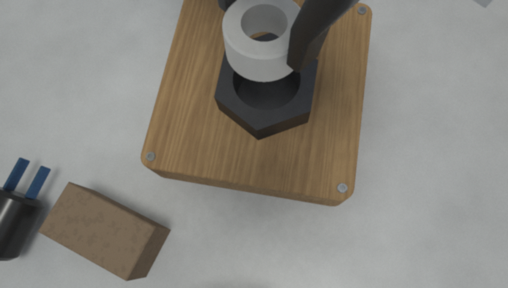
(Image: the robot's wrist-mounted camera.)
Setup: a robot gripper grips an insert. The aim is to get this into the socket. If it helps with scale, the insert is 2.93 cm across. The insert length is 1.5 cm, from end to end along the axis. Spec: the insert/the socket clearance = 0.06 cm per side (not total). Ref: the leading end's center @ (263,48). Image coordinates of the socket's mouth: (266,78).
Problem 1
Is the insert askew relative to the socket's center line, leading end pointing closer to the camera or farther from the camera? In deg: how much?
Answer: closer, 5°
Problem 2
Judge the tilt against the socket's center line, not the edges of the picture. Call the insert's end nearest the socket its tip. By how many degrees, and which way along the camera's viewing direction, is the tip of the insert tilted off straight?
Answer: 5° toward the camera
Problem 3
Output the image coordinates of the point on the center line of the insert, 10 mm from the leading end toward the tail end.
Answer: (264,31)
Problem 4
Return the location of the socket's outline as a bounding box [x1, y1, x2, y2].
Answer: [232, 48, 300, 110]
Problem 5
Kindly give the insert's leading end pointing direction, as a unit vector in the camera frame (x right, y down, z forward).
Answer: [0.02, 0.37, 0.93]
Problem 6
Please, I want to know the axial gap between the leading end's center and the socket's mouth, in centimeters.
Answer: 2.33 cm
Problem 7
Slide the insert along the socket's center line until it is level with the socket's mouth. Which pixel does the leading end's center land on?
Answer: (265,77)
